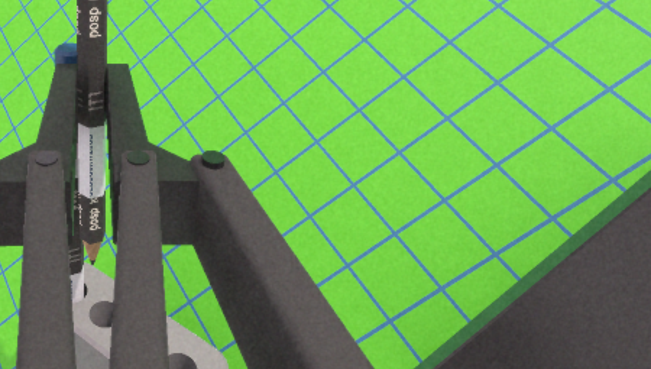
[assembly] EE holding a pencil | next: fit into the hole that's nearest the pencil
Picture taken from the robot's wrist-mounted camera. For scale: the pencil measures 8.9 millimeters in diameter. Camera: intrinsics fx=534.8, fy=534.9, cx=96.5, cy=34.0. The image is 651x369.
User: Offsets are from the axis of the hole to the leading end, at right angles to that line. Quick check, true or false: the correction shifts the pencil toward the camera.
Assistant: True
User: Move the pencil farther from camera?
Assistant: No
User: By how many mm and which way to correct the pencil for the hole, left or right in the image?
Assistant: 4 mm right
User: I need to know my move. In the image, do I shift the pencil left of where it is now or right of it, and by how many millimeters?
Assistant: Right of it, 4 mm
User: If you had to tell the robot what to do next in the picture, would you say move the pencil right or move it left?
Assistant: I'd say move it right.
